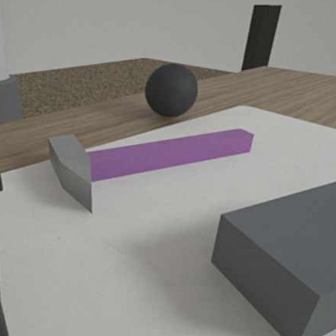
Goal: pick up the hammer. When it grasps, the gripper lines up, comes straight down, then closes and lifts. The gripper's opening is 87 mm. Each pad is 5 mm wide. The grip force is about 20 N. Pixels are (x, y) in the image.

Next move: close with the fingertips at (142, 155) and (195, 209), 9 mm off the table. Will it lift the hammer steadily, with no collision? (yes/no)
no
